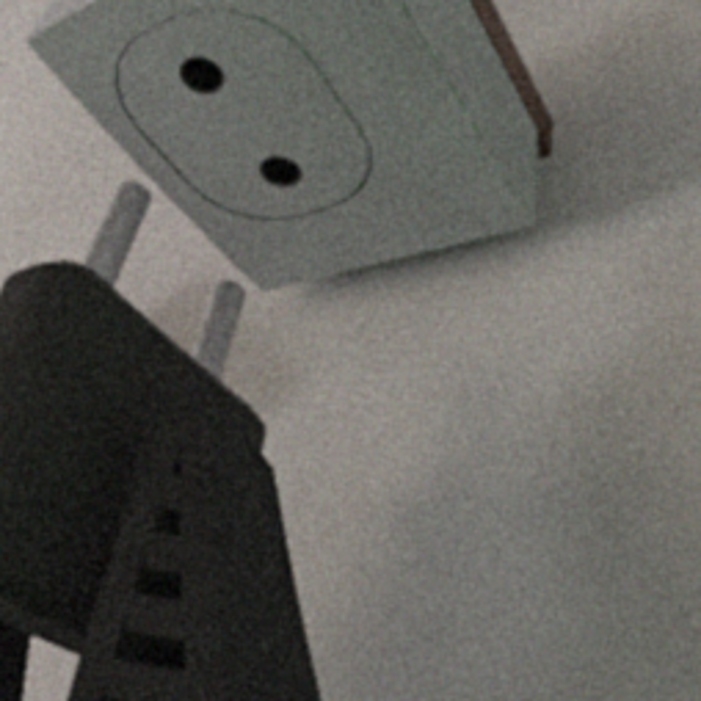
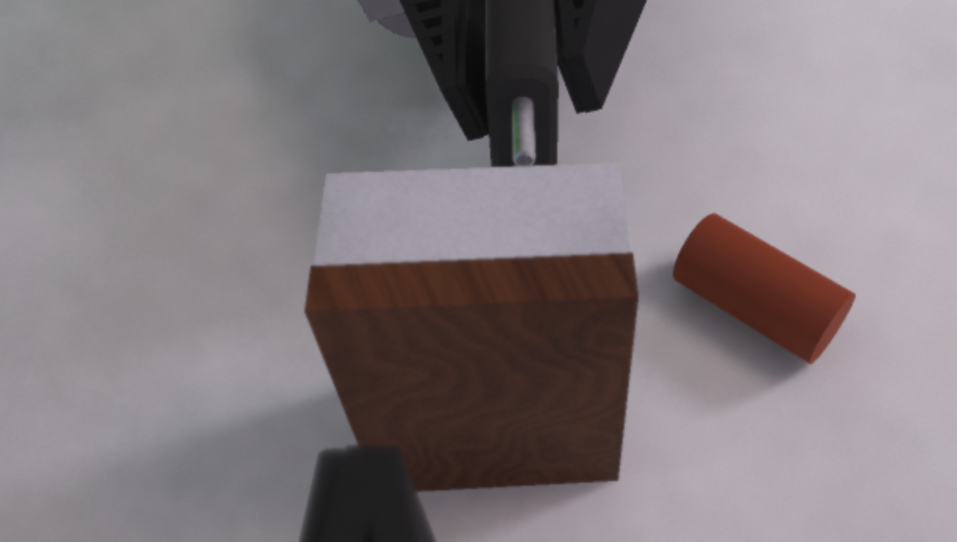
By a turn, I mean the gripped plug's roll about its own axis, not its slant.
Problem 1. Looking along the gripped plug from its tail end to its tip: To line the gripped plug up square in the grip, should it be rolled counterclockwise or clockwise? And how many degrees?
17.3° clockwise
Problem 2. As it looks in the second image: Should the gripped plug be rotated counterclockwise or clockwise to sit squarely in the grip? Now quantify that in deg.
17.3° counterclockwise
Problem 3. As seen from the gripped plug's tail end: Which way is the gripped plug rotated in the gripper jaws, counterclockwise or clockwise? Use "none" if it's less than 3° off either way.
counterclockwise
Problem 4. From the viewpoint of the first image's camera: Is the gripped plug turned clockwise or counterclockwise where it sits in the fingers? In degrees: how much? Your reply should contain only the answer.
17.3° counterclockwise
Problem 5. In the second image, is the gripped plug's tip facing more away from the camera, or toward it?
toward
